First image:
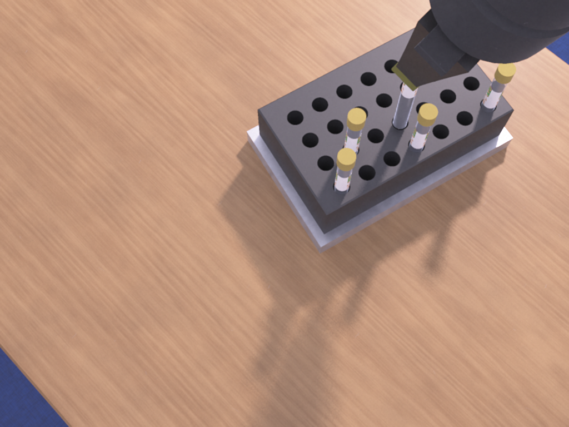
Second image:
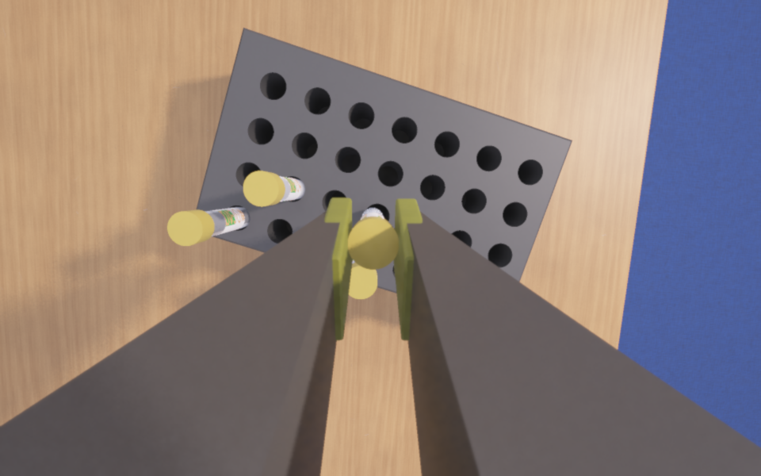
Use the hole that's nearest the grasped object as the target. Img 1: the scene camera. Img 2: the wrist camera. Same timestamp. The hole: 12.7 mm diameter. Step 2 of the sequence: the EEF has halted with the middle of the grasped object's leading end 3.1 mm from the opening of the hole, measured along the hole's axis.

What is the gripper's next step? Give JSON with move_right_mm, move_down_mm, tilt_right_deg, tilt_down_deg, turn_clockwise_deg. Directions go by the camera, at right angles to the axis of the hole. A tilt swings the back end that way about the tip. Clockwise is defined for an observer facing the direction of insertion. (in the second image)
{"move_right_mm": 2.3, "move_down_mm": -0.9, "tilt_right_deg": 0, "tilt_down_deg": 0, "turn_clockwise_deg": 0}
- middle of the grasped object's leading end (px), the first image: (399, 123)
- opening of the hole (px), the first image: (400, 122)
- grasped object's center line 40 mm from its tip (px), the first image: (407, 96)
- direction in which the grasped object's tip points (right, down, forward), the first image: [0.01, 0.36, 0.93]
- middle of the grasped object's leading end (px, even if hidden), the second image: (372, 218)
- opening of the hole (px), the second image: (377, 216)
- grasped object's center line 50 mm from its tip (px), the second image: (372, 227)
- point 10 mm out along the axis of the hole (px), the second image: (377, 217)
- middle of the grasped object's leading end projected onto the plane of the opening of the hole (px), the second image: (372, 218)
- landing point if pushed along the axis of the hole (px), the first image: (399, 125)
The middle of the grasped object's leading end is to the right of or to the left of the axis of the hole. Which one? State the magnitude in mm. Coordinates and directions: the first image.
0 mm
